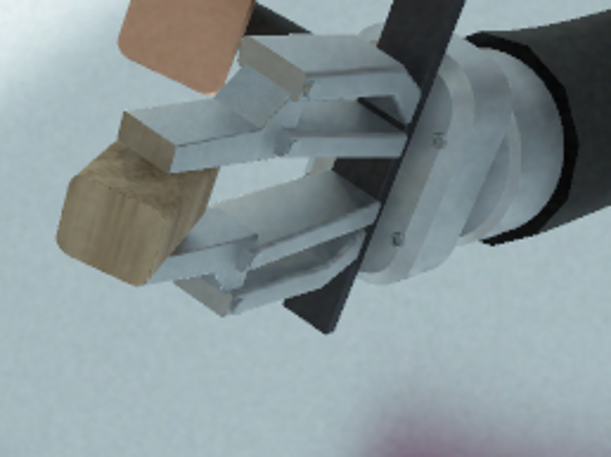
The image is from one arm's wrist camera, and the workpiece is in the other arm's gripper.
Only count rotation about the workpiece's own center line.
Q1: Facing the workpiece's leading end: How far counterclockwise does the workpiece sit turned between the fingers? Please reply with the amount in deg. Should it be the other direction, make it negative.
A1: -3
